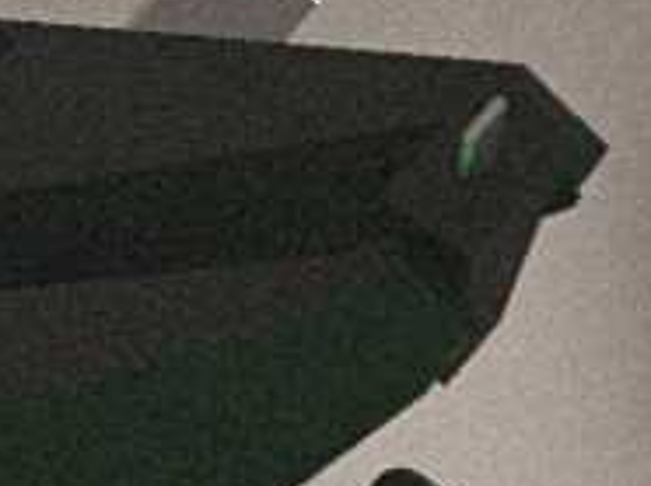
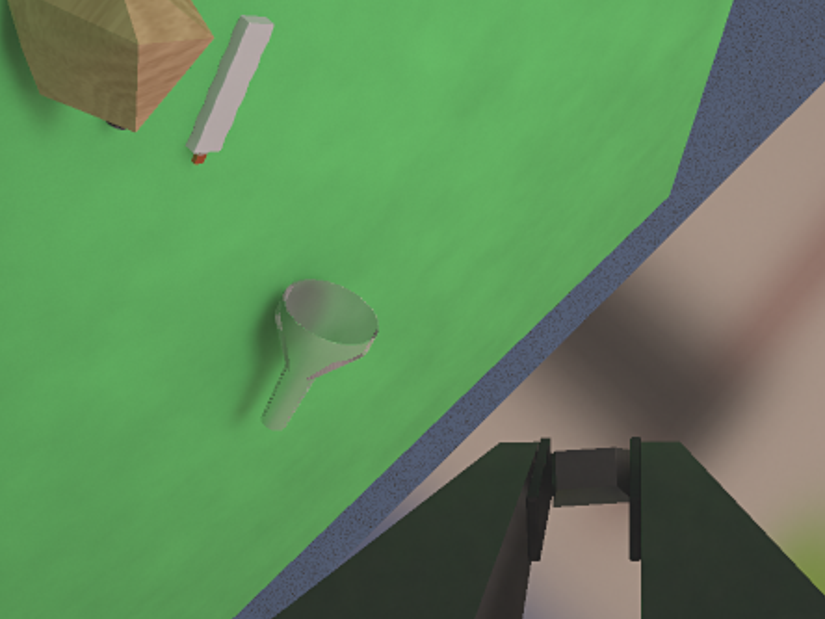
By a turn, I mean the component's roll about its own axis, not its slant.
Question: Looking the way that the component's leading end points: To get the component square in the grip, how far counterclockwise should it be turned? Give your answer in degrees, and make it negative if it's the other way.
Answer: -3
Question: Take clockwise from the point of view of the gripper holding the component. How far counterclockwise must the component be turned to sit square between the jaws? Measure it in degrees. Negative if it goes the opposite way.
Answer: -3
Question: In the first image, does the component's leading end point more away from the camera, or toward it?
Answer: toward
